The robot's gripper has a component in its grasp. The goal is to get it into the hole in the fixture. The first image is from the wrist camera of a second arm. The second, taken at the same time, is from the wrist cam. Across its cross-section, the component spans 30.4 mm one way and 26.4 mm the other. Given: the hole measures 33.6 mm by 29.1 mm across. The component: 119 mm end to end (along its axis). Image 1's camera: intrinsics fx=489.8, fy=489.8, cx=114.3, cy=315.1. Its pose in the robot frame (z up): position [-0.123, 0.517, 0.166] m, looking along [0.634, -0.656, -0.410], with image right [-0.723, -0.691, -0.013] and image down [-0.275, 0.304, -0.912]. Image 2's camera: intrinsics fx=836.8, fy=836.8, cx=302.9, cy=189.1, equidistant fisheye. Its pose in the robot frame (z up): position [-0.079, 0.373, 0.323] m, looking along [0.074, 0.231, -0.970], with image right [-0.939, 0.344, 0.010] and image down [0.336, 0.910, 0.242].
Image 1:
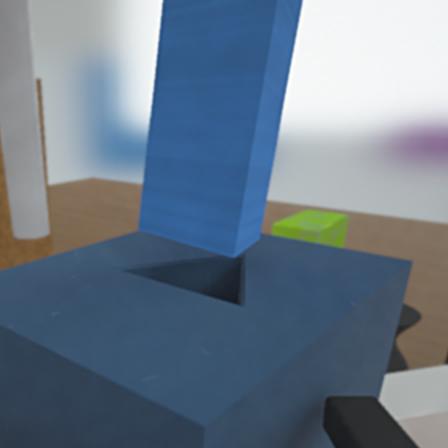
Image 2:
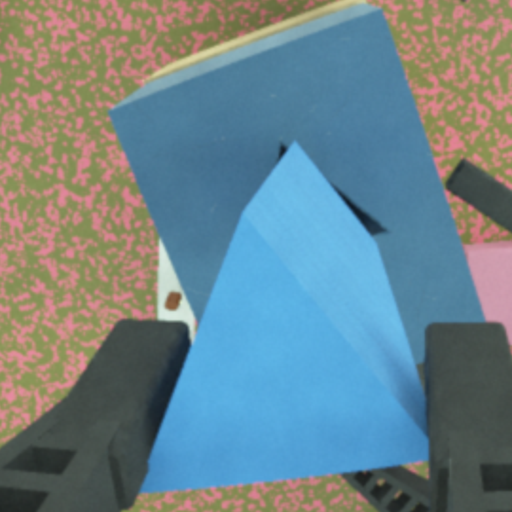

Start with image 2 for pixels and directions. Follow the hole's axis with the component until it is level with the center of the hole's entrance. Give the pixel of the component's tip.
(305, 207)
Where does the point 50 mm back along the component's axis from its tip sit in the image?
(298, 256)
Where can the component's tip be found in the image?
(306, 215)
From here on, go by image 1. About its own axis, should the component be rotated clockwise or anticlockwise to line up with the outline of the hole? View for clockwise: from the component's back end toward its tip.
anticlockwise
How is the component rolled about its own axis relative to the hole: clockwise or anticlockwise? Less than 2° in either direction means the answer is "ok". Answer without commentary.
clockwise
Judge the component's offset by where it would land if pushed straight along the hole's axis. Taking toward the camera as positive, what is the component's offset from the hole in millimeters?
-2 mm
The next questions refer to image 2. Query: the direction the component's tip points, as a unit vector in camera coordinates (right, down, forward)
[0.03, -0.11, 0.99]
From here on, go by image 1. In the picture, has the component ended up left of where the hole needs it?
No
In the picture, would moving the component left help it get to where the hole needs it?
Yes
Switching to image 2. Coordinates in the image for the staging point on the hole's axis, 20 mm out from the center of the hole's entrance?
(310, 244)
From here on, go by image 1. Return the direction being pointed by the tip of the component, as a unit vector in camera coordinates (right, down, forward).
[-0.09, 0.94, 0.32]
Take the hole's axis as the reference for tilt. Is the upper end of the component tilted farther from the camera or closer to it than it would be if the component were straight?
farther
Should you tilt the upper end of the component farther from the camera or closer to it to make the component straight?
closer
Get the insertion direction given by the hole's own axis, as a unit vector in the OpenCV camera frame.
[0.01, 0.91, 0.41]
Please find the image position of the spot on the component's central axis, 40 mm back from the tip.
(239, 43)
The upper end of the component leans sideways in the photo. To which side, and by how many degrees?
Right, 5°
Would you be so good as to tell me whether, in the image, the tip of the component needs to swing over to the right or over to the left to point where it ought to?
It needs to swing 5° over to the right.
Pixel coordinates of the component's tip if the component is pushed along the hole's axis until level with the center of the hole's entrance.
(207, 270)
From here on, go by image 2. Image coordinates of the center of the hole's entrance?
(308, 218)
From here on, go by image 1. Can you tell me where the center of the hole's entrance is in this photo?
(198, 273)
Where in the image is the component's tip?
(209, 241)
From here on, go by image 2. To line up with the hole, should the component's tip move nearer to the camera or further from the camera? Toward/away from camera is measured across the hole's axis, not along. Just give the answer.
further
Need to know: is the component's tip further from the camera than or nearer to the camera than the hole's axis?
nearer
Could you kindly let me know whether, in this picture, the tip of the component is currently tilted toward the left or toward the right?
The tip is tilted toward the right.
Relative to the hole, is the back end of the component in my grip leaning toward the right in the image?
No
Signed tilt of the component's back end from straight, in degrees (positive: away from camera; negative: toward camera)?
-8°
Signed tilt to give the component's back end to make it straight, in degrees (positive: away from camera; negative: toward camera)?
+8°
